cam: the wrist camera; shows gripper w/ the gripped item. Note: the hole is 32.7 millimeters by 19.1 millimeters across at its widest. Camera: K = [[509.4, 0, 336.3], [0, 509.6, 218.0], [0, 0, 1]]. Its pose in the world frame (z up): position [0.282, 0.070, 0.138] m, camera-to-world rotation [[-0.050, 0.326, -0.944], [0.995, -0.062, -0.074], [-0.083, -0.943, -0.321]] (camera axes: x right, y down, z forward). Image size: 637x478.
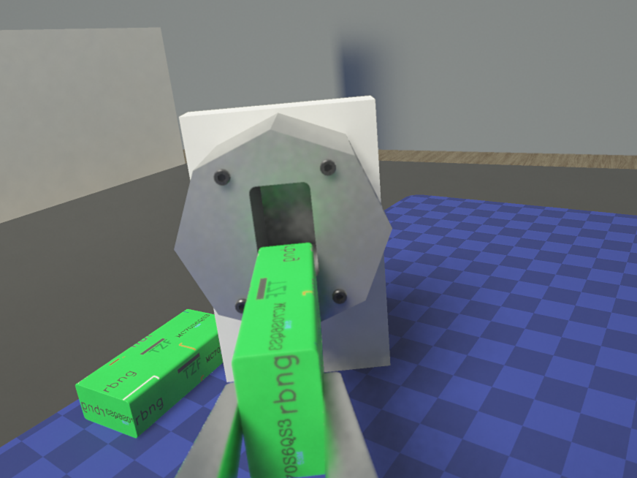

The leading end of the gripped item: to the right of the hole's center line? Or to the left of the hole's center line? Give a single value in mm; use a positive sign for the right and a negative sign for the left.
3.6

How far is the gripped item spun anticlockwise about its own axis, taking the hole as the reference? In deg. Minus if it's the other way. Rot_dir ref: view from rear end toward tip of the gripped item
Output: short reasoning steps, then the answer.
Across its tip, its midline runs from (264, 292) to (317, 286)
Matched to the hole, that would run from (264, 292) to (317, 286)
So it's rolled about 0°
Answer: 0

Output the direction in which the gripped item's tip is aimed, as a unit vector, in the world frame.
[-0.99, -0.11, -0.03]

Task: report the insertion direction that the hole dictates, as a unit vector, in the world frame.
[-0.99, -0.10, 0.00]

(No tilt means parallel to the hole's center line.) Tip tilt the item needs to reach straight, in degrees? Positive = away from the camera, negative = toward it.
-2°

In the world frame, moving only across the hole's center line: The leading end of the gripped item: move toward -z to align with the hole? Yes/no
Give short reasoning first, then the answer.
Move to the right ≈ -3.6 mm, along [-0.10, 0.97, -0.20]
Move further from the camera ≈ -19.0 mm, along [0.02, -0.20, -0.98]
z: -3.6 × -0.2 + -19.0 × -0.98 = 19.3 mm
Answer: no

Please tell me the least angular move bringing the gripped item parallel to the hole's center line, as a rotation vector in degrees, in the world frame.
[0, 2, -1]

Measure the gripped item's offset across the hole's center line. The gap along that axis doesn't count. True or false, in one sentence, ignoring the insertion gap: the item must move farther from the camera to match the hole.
False, it must not move farther from the camera.

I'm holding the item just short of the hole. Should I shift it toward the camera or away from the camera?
I should shift it toward the camera.

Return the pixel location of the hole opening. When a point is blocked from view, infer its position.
(284, 233)

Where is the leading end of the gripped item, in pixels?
(290, 289)

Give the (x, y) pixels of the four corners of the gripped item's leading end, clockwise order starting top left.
(258, 247), (312, 242), (321, 328), (270, 333)

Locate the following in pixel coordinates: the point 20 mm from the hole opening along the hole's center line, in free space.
(281, 258)

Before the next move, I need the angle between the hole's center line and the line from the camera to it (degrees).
20

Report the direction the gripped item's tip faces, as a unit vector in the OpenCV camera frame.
[-0.06, -0.28, 0.96]

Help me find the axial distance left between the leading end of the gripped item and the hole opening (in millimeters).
0.8
